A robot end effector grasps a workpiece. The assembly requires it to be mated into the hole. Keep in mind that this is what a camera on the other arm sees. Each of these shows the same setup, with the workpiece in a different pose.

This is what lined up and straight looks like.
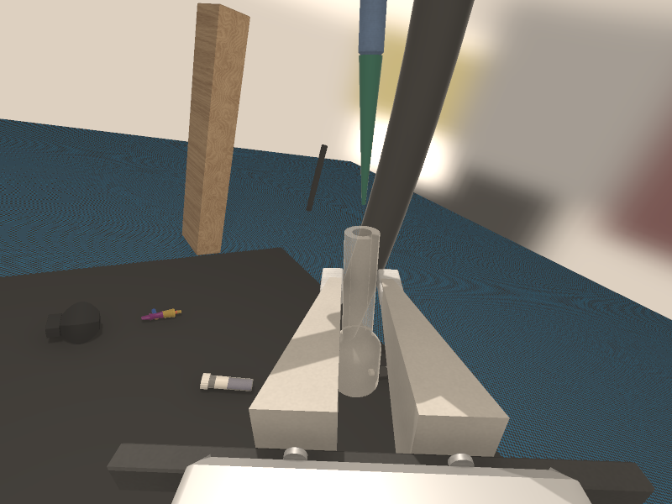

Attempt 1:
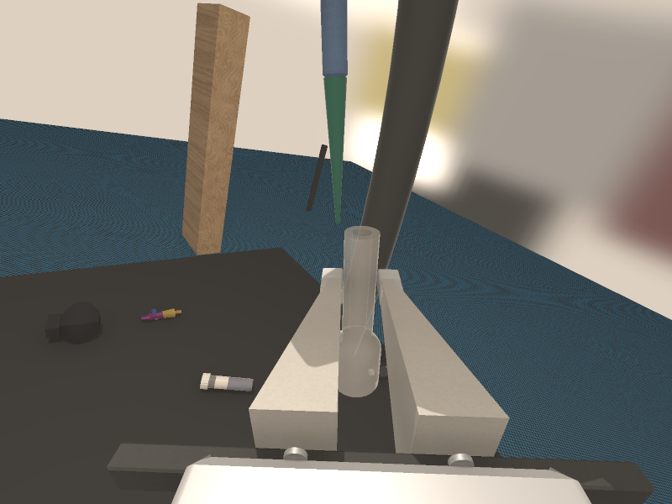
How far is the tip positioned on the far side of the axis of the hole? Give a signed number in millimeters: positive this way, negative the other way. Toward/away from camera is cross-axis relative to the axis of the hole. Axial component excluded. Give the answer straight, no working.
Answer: -5

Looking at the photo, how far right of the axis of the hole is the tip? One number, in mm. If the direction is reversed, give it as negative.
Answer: -10

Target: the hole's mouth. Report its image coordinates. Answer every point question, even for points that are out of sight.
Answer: (362, 232)

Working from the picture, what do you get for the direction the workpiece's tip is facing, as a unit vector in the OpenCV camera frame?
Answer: [0.02, 0.92, 0.39]

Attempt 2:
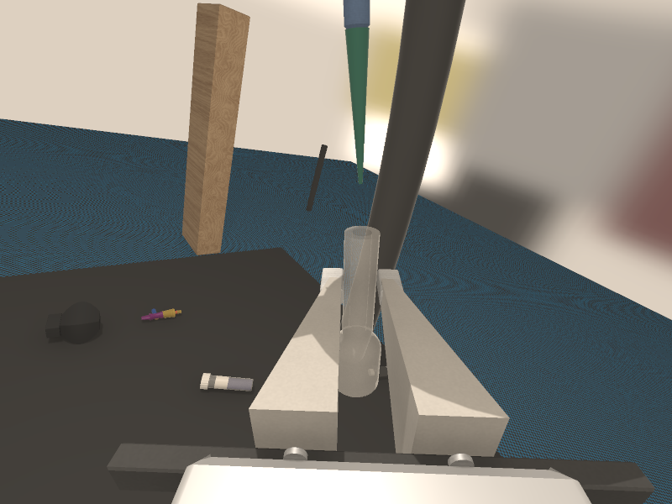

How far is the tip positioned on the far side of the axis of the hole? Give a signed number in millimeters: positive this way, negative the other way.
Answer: +3

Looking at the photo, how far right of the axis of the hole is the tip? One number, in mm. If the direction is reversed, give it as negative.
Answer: -2

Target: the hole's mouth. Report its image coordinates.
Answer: (362, 232)

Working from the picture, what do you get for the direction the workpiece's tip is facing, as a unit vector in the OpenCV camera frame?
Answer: [0.06, 0.88, 0.47]

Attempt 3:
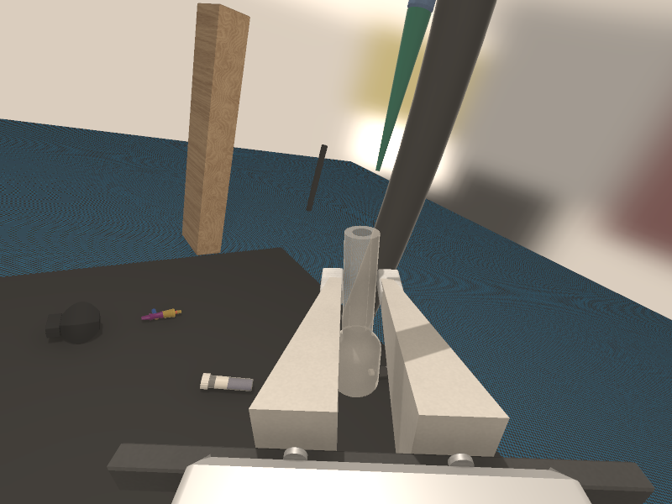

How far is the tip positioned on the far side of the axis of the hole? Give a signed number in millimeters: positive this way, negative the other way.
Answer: -1

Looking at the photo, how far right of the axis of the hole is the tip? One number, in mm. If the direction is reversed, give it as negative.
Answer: +5

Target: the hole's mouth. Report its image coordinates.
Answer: (362, 232)

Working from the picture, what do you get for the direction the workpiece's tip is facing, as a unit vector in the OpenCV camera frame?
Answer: [-0.22, 0.91, 0.34]

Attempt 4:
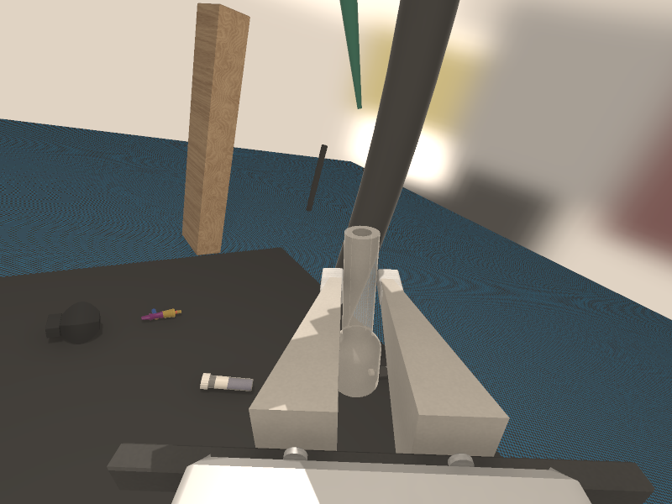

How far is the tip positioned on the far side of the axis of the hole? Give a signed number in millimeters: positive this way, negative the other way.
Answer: -1

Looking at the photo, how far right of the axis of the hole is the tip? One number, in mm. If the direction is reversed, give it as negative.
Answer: -3

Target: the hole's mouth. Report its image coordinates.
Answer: (362, 232)

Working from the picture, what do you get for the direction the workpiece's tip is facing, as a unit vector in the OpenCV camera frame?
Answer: [0.15, 0.84, 0.52]

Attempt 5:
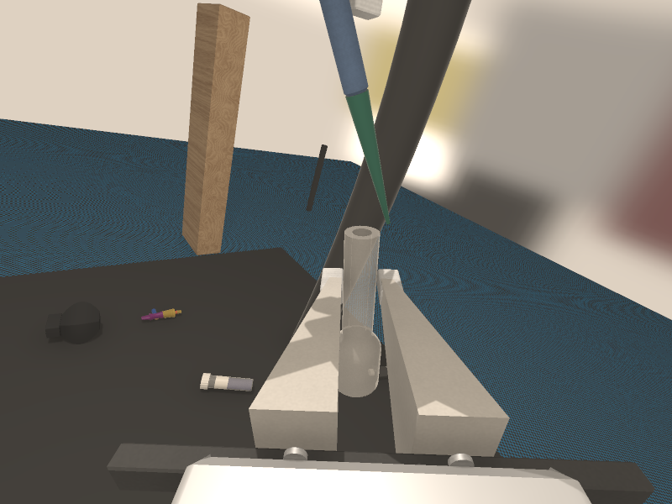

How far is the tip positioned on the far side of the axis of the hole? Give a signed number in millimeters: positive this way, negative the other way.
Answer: +3

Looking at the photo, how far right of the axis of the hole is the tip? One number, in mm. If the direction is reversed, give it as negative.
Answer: +11

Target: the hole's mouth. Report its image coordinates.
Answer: (362, 232)

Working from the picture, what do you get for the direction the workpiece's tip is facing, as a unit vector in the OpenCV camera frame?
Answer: [0.29, 0.80, 0.53]

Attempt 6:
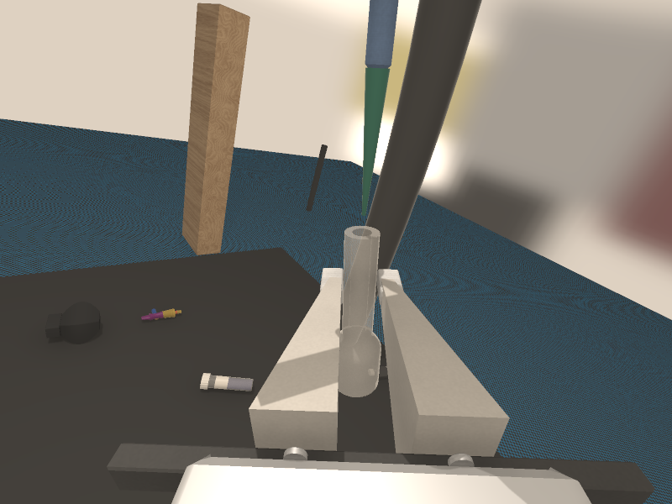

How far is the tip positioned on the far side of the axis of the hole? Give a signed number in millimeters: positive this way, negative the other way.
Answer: -2

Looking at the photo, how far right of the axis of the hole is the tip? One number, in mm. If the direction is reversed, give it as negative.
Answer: 0

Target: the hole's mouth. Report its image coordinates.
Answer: (362, 232)

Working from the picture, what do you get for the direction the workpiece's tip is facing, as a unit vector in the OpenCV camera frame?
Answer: [-0.04, 0.86, 0.51]

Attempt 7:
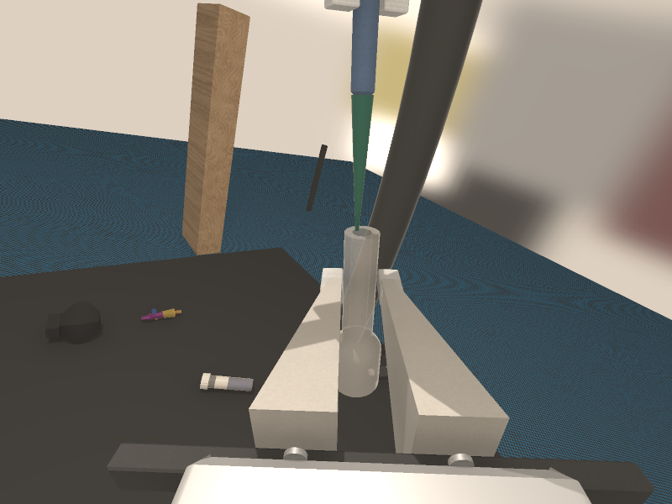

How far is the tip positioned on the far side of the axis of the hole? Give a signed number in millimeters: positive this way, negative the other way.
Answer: +1

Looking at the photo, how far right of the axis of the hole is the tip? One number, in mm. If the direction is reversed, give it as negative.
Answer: -2

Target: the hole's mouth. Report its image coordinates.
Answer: (362, 232)

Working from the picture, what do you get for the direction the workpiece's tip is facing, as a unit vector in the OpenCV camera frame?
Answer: [-0.01, 0.90, 0.44]
